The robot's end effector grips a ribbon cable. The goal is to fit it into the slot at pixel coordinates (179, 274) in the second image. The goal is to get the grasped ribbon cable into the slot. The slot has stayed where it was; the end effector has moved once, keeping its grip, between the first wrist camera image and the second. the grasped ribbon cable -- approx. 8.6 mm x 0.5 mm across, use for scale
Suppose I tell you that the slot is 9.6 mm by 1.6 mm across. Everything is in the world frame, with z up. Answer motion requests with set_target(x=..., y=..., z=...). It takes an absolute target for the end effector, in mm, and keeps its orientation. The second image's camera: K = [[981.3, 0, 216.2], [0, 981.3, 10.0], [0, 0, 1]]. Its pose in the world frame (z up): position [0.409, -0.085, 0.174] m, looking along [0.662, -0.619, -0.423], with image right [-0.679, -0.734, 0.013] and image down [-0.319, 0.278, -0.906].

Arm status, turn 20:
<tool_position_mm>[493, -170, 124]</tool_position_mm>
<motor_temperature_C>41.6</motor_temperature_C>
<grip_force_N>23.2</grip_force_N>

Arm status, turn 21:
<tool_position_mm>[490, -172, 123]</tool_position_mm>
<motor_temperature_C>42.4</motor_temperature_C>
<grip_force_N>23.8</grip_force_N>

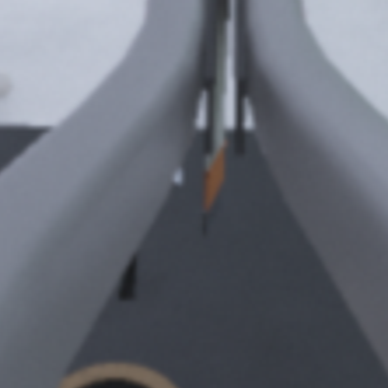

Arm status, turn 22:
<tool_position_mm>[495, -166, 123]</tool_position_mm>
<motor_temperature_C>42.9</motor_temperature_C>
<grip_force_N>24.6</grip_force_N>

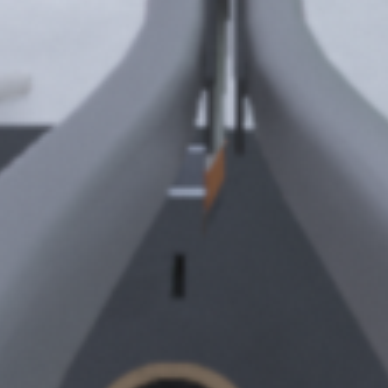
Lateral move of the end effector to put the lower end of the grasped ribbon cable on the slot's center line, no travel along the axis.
set_target(x=499, y=-163, z=123)
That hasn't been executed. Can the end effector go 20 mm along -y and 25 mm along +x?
set_target(x=520, y=-186, z=123)
